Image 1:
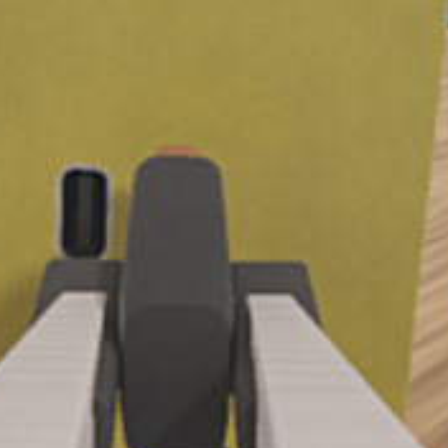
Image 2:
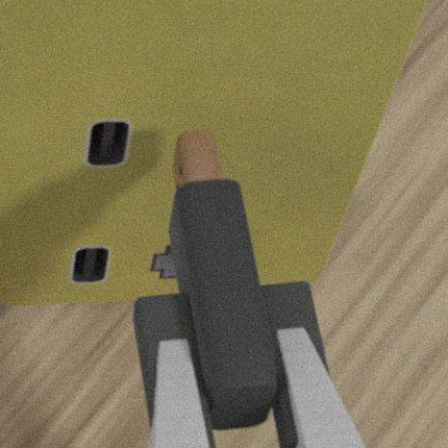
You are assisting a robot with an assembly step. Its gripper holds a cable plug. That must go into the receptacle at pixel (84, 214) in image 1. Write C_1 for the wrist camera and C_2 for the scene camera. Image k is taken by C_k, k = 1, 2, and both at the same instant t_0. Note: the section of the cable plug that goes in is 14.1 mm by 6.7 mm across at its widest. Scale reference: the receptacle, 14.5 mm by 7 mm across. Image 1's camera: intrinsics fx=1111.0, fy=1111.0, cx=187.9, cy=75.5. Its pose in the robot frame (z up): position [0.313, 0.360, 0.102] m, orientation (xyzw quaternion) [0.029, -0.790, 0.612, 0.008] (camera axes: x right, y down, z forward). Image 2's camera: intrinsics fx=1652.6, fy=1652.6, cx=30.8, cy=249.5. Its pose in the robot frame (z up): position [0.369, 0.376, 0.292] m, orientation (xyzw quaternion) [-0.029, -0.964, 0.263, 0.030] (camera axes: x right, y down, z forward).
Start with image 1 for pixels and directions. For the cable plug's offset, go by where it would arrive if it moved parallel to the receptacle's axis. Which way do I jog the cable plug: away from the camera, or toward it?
away
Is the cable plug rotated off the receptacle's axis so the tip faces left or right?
left
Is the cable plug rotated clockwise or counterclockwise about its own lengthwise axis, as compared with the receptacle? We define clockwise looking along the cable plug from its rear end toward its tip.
counterclockwise
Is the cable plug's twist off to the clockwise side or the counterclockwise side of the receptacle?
counterclockwise
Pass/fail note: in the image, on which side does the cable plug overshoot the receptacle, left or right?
Right
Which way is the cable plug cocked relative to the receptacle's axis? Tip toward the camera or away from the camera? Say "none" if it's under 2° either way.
none
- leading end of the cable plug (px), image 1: [177, 191]
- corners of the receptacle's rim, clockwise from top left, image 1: [61, 167], [109, 170], [106, 260], [59, 257]
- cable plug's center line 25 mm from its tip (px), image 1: [176, 269]
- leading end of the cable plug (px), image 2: [192, 151]
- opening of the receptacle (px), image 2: [107, 143]
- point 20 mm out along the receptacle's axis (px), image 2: [118, 236]
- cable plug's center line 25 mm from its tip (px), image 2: [215, 273]
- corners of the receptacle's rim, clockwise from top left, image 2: [91, 121], [130, 120], [123, 164], [86, 165]
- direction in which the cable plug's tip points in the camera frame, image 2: [-0.11, -0.87, 0.48]
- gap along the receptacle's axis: 7 mm
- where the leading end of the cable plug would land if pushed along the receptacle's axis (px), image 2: [187, 118]
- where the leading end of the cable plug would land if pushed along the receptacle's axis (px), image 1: [180, 174]
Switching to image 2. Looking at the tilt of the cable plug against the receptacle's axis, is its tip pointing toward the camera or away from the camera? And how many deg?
2° toward
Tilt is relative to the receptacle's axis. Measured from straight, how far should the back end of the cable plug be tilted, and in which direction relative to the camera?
2°, toward the camera
